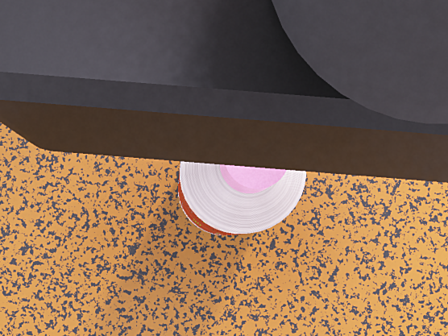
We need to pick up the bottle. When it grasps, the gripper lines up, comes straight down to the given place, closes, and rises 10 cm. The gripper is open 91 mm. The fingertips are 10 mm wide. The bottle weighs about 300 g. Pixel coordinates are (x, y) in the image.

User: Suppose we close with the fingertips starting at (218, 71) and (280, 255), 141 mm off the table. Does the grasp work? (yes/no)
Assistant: yes
